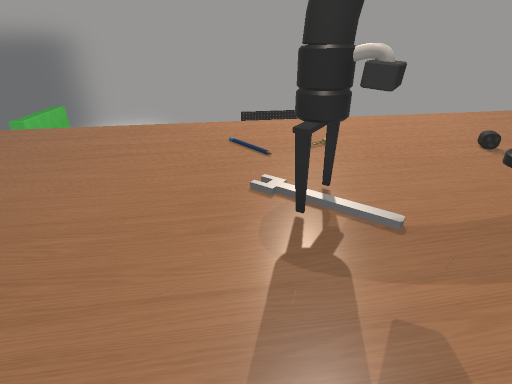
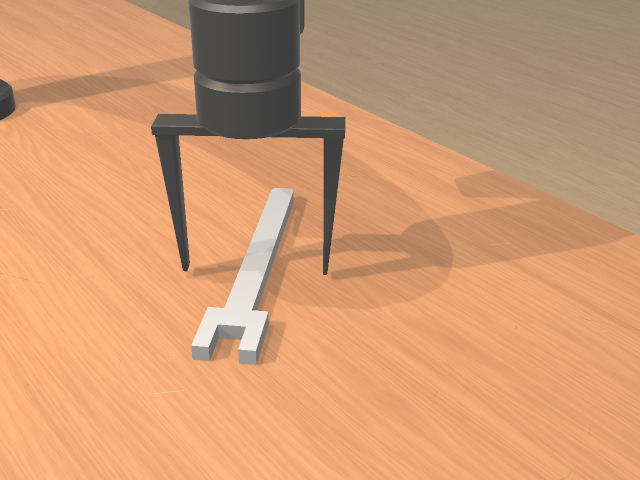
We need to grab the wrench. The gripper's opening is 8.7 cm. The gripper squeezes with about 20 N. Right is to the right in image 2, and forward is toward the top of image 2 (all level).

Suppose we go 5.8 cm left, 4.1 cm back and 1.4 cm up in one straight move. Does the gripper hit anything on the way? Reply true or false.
false
